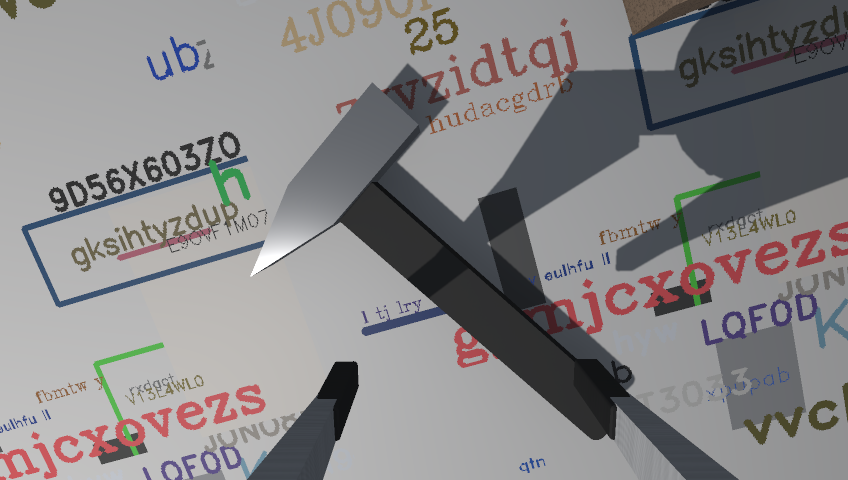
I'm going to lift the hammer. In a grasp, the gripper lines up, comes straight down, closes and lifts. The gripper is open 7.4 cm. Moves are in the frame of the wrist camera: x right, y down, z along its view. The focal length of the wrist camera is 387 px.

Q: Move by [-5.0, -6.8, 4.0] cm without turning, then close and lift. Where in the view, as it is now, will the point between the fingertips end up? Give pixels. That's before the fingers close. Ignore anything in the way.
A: [343, 190]

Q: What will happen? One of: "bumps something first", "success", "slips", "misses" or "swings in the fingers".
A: success
